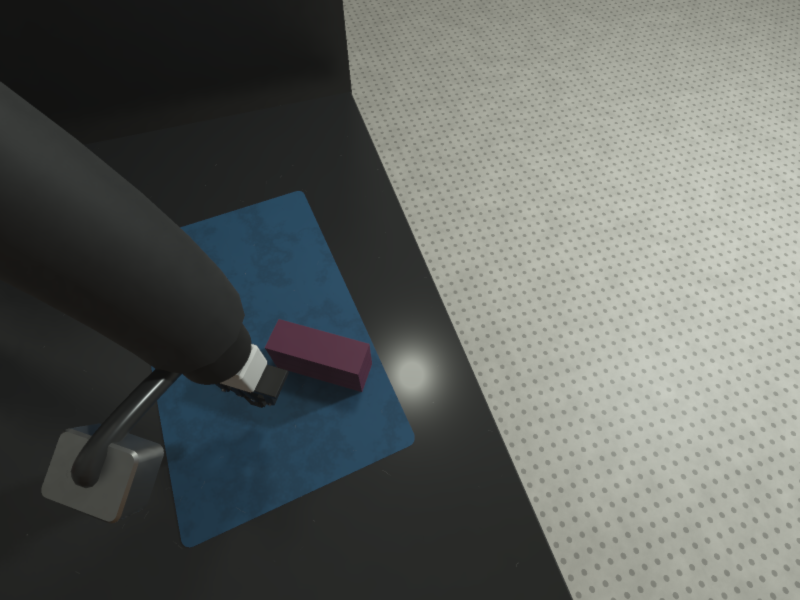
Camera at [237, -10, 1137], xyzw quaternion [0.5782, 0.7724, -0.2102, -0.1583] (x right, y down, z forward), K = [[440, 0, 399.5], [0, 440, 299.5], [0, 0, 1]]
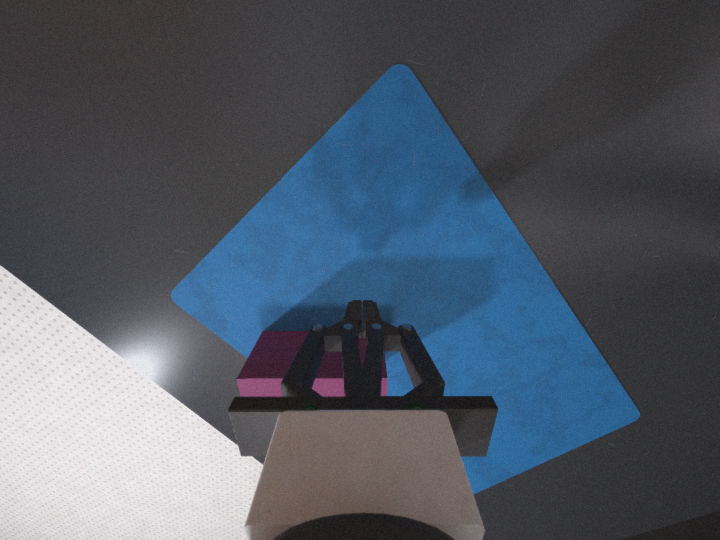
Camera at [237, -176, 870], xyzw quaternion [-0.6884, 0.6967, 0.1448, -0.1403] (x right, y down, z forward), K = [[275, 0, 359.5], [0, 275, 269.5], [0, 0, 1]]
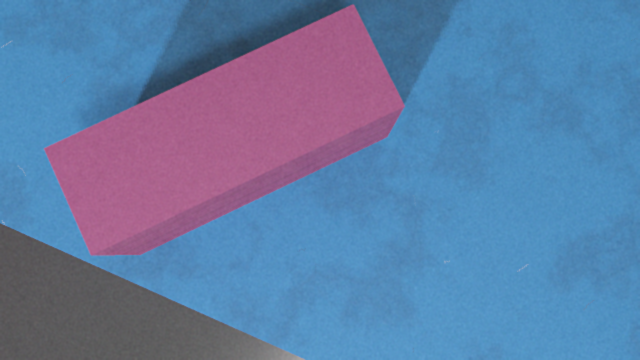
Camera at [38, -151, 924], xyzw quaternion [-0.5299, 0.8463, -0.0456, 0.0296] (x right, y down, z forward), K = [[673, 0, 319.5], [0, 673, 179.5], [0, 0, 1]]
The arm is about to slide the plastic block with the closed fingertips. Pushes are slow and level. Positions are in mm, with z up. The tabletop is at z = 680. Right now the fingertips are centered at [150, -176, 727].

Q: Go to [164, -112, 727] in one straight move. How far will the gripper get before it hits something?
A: All the way
